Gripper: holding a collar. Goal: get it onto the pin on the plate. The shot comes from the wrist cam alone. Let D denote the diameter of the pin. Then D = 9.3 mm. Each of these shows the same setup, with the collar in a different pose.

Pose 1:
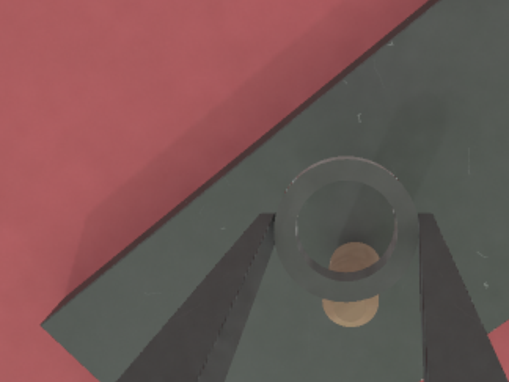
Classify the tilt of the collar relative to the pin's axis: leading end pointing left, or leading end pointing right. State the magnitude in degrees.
left, 3 degrees

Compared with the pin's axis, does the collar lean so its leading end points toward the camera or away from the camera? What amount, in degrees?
away, 13 degrees

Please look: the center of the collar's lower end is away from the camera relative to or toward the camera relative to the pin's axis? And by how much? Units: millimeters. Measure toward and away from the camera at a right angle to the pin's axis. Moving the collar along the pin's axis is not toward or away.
toward, 15.6 mm
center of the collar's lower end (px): (346, 224)
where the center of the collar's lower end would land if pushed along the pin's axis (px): (347, 216)

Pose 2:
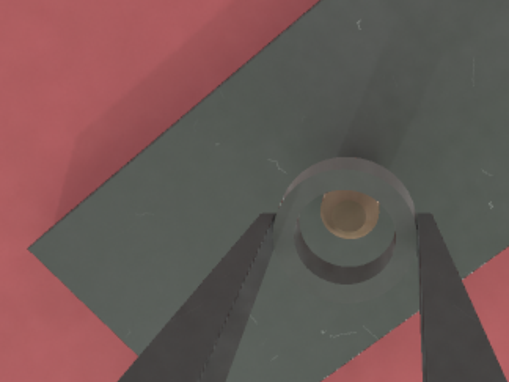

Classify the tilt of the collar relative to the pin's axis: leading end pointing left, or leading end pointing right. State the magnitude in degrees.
0 degrees

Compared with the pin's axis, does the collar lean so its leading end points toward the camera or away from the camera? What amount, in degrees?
0 degrees

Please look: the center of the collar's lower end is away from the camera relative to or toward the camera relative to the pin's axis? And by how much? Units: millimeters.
0.0 mm
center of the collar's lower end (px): (347, 222)
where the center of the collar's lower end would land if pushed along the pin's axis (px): (348, 216)

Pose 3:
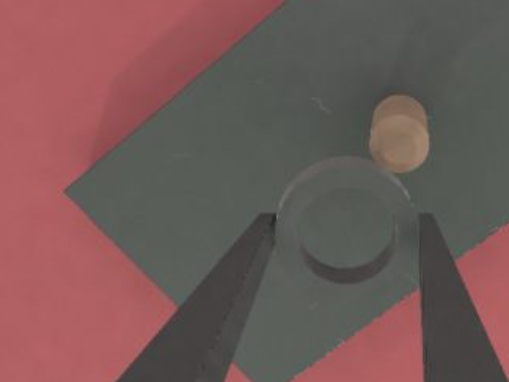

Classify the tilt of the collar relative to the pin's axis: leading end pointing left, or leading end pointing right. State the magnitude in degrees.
left, 5 degrees

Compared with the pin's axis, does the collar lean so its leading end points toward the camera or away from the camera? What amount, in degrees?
away, 4 degrees

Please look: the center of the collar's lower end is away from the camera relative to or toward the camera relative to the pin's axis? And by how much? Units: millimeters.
away, 12.0 mm
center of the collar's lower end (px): (345, 222)
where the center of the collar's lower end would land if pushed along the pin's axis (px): (347, 215)

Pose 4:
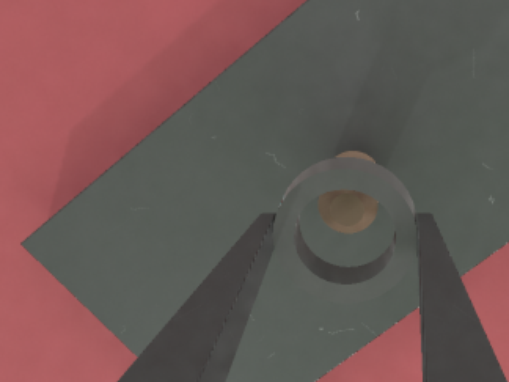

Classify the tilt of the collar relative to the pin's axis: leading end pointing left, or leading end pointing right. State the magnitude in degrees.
0 degrees

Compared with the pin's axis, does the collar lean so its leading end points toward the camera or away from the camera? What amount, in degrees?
0 degrees

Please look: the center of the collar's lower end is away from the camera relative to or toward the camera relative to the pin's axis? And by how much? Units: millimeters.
away, 1.7 mm
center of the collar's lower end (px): (347, 222)
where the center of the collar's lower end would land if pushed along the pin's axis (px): (348, 220)
